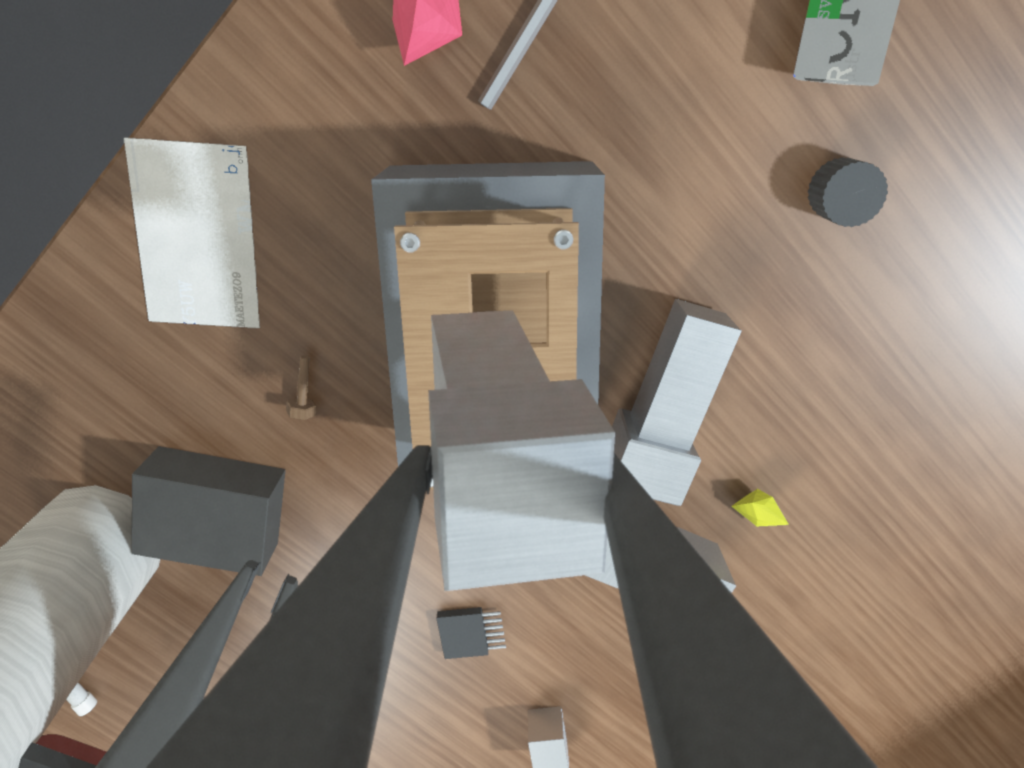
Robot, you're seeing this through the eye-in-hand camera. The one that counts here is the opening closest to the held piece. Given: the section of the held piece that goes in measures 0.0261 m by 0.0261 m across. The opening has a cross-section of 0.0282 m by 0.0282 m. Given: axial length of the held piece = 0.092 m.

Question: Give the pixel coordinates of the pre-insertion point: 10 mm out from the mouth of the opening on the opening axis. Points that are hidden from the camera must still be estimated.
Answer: (509, 318)

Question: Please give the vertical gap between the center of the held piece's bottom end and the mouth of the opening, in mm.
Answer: 42 mm

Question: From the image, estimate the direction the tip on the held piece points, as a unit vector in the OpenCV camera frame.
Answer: [-0.17, -0.42, 0.89]

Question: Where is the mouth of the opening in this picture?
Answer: (509, 310)

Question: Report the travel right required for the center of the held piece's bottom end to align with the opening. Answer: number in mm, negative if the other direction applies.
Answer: +12

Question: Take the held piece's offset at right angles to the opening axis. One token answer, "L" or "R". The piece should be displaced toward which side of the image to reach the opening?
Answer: R

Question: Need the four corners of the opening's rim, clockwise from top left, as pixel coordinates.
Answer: (470, 274), (546, 273), (546, 344), (473, 345)

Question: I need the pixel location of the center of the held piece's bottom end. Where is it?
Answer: (473, 350)

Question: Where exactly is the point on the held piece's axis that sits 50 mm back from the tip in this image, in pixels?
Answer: (496, 423)

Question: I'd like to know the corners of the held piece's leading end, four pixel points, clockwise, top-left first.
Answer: (430, 314), (512, 310), (512, 383), (434, 389)

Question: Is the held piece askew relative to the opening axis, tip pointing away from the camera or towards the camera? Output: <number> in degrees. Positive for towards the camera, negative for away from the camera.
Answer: +1.5

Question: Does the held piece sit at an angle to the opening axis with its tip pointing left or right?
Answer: Left

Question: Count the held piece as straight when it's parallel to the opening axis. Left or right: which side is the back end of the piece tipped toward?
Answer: Right

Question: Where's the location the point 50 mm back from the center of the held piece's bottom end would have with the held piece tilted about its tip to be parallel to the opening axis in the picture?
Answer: (463, 417)

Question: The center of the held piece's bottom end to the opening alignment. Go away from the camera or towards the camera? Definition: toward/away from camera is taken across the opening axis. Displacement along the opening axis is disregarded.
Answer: Towards
